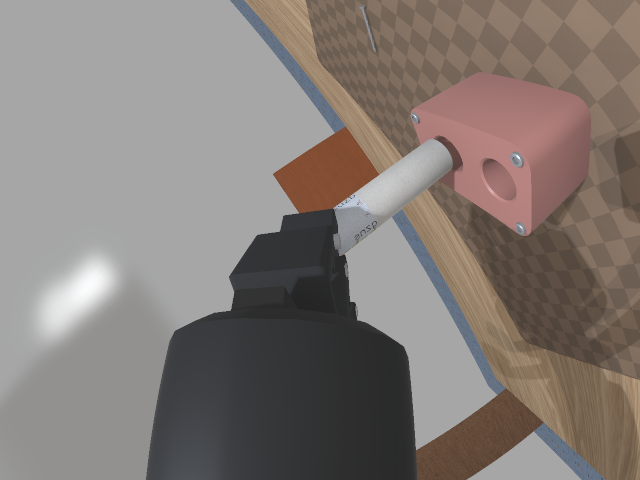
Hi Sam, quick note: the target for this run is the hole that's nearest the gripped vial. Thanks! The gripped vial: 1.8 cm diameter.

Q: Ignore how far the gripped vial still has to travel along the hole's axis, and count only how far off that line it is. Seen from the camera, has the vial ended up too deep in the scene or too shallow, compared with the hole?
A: Too deep
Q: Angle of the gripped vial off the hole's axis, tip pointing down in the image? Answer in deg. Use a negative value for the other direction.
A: -2.8
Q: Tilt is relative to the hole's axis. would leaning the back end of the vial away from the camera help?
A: yes
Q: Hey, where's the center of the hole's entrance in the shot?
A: (447, 155)
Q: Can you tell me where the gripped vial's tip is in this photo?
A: (439, 154)
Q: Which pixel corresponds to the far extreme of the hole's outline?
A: (440, 159)
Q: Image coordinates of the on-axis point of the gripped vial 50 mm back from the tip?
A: (361, 213)
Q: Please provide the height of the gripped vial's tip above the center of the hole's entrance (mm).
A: 1.3 mm
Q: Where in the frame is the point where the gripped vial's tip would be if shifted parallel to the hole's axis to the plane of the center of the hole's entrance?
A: (441, 153)
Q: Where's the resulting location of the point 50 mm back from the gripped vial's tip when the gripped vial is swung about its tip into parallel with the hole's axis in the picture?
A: (355, 211)
